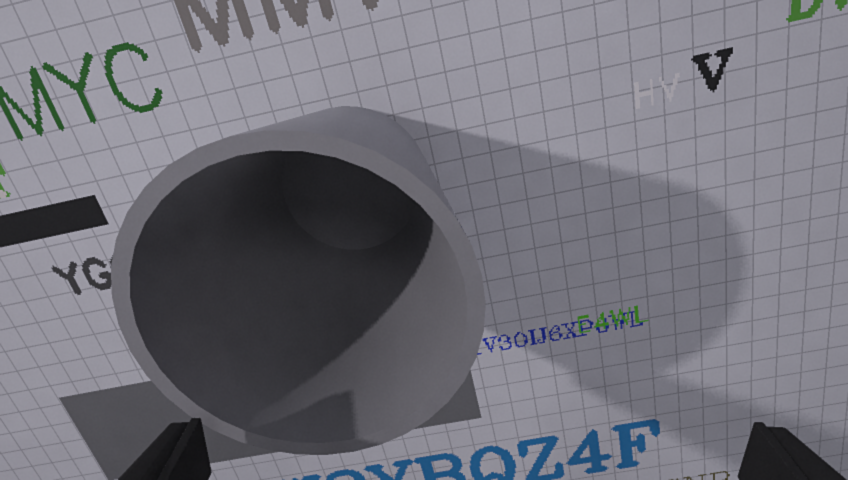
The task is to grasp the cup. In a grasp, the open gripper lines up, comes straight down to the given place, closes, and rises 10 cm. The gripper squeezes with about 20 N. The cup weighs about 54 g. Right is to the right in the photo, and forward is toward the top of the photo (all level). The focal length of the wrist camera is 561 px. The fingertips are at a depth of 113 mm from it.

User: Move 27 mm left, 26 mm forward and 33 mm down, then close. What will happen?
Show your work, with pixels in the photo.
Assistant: Open fingertips: (126, 256) and (583, 259)
Their height above the table: 56 mm
Way in: clear.
The fingers overlap it by 25 mm from their tips.
Width at the pads: 70 mm
Once gripped, the pads press on it about 10° from head-on.
Weight: about 54 g
Center of mass: (333, 229), 1 mm horizontally from the middle of where it's gripped
The pads can hold that.
Answer: It's held firmly, and lifts cleanly.

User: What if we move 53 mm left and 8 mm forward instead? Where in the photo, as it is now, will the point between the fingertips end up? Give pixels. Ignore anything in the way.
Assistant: (204, 415)

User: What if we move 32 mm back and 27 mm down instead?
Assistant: (462, 464)
